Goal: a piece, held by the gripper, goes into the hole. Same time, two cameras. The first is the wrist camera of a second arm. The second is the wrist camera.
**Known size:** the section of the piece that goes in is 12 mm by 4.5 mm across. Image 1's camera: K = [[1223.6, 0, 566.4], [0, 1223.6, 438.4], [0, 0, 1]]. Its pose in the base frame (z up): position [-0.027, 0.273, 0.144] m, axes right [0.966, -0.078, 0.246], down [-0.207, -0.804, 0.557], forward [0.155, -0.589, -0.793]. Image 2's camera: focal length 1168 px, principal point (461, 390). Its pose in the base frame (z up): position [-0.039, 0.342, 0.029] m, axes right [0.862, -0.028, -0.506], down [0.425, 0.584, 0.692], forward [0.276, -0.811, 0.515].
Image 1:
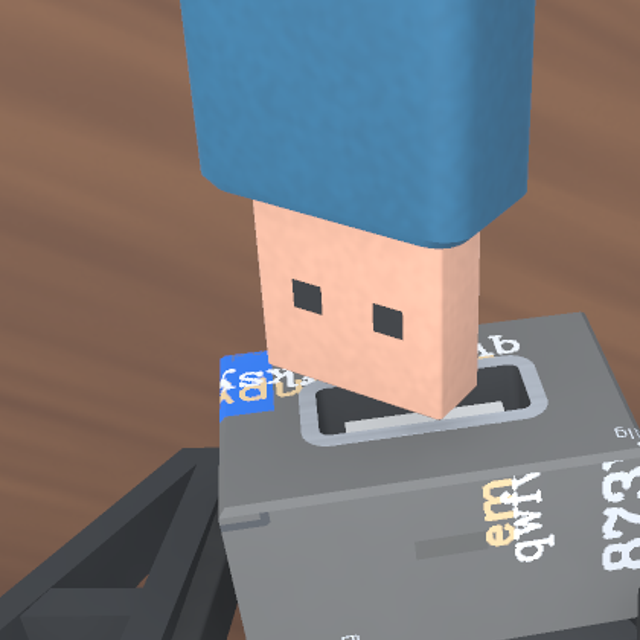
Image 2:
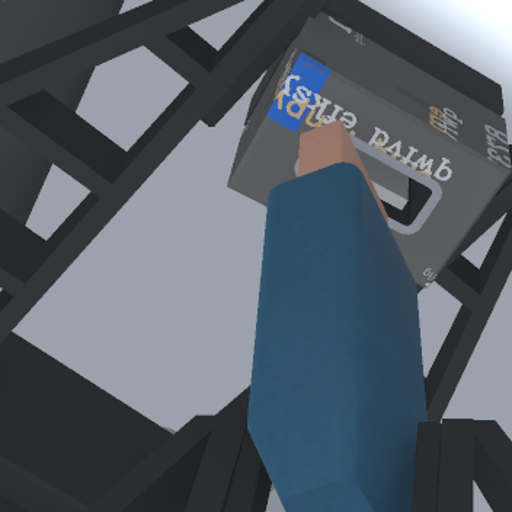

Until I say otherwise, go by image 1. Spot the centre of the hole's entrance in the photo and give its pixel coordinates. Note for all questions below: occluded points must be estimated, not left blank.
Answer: (422, 398)

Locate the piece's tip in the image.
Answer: (372, 376)

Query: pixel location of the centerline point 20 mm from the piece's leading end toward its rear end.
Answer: (359, 41)

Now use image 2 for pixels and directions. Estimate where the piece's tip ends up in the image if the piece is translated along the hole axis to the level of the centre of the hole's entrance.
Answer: (345, 166)

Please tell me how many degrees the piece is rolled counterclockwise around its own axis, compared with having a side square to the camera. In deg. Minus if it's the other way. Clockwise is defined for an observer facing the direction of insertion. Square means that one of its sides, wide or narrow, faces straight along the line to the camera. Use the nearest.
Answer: 24

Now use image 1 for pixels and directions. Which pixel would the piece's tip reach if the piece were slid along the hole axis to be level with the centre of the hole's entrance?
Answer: (375, 403)

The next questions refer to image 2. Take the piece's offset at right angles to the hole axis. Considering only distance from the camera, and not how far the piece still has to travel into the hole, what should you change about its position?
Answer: Move it farther from the camera

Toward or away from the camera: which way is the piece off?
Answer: Toward the camera

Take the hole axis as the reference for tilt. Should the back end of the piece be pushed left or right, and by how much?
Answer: Left, 3°

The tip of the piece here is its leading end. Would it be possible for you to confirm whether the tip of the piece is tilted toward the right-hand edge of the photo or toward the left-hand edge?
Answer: It is tilted toward the left-hand edge.

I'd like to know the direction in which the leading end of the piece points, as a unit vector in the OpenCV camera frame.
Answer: [-0.08, -0.65, 0.75]

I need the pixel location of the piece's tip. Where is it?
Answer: (344, 175)

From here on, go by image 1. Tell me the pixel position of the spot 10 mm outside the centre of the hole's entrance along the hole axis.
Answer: (407, 250)

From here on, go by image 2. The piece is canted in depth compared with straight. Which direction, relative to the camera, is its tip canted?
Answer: Toward the camera

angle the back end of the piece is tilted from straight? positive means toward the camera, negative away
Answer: -3°

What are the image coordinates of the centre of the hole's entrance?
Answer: (368, 181)

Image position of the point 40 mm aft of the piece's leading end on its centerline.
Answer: (344, 451)

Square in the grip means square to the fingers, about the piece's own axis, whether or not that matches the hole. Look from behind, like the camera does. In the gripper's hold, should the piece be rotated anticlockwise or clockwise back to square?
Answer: It should be rotated clockwise by 21 degrees.

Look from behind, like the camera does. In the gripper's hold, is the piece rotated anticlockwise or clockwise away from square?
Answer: It's rotated anticlockwise by 21 degrees.

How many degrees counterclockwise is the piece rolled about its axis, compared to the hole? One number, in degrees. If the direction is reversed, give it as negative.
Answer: -38

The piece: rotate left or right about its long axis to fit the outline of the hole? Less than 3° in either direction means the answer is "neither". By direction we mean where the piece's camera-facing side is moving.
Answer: left

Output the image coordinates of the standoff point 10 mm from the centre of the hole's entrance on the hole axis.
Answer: (364, 230)
